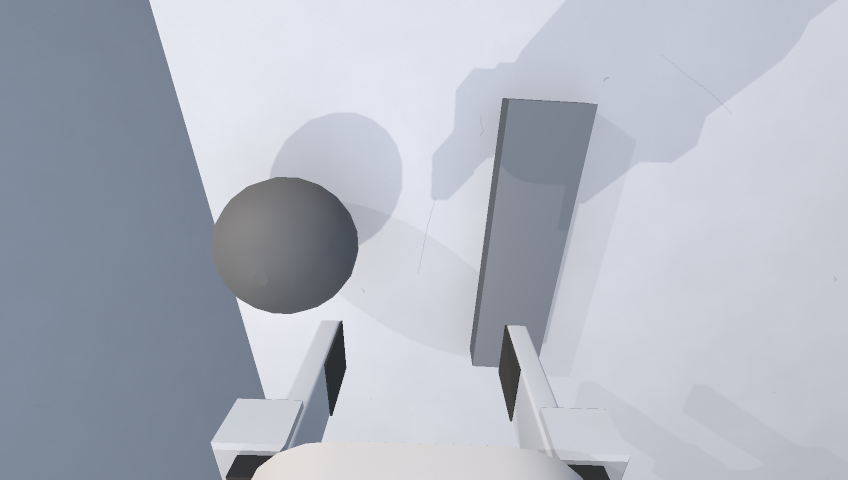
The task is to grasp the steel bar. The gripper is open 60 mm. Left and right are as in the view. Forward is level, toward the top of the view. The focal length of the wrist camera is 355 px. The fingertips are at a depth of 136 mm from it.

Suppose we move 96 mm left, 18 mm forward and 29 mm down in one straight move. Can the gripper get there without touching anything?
No

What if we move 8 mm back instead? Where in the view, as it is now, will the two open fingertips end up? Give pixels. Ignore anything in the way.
(346, 361) and (499, 365)

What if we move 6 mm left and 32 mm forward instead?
(318, 270) and (491, 275)
